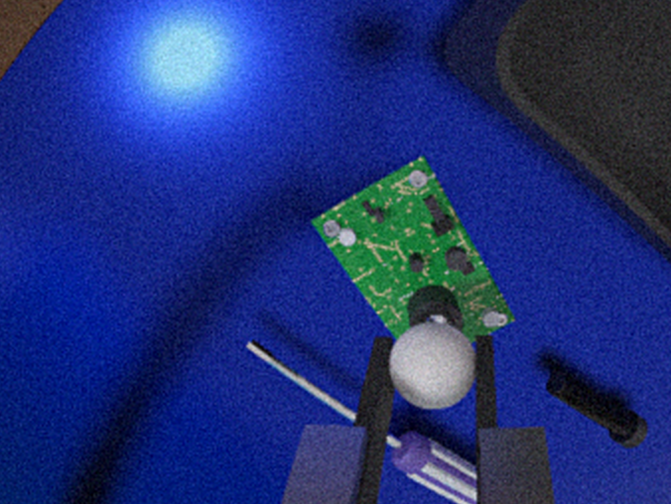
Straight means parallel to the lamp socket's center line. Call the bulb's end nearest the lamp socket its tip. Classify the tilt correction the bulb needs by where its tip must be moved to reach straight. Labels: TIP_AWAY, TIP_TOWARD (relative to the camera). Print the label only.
TIP_TOWARD
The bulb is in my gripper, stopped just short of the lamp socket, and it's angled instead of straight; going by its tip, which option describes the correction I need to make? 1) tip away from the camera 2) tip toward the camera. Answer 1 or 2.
2
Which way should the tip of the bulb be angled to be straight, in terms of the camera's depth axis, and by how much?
Toward the camera, 12°
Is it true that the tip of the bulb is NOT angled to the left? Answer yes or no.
yes
